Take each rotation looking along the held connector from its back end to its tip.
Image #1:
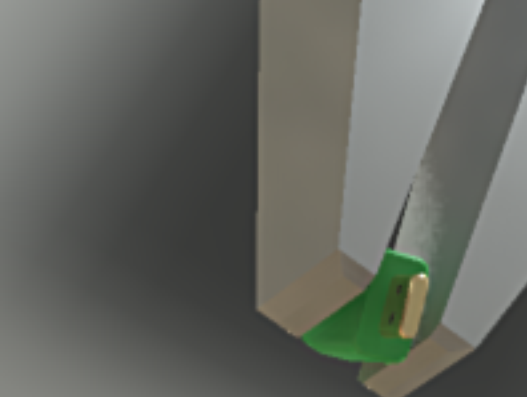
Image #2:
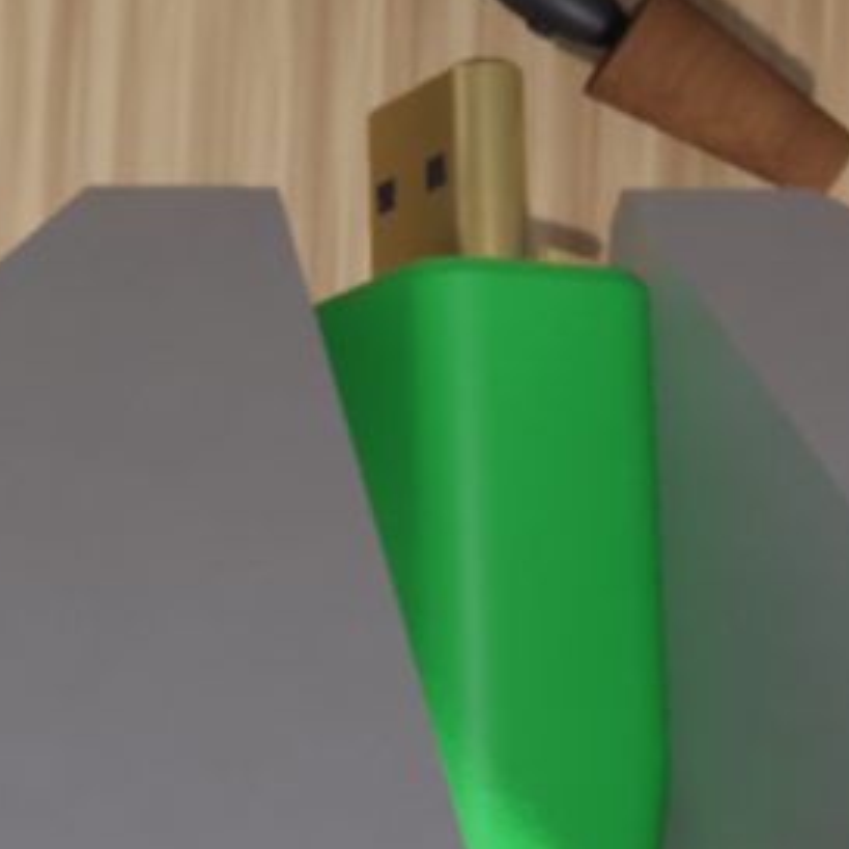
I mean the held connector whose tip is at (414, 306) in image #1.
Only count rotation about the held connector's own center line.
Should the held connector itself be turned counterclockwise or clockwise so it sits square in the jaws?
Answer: counterclockwise
